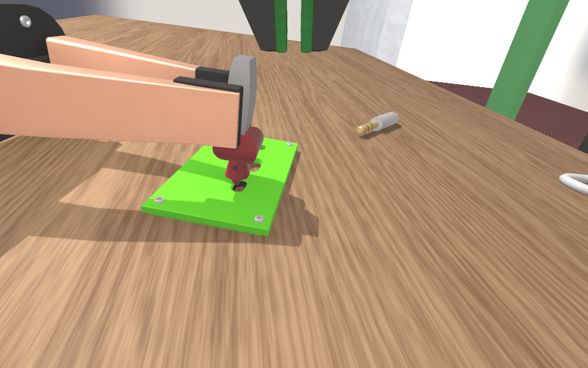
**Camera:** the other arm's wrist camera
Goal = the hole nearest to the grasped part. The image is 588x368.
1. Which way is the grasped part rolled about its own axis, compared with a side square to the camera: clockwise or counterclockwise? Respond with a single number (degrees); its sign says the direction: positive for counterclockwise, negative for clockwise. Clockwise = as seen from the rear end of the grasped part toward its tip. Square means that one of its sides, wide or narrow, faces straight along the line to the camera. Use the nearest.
-11
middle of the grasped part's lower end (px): (237, 182)
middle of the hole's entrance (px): (239, 186)
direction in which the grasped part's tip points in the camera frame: [-0.13, 0.87, 0.47]
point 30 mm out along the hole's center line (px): (243, 129)
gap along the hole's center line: 0.7 mm
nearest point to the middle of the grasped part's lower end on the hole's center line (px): (239, 184)
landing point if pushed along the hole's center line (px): (236, 183)
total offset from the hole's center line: 2.6 mm
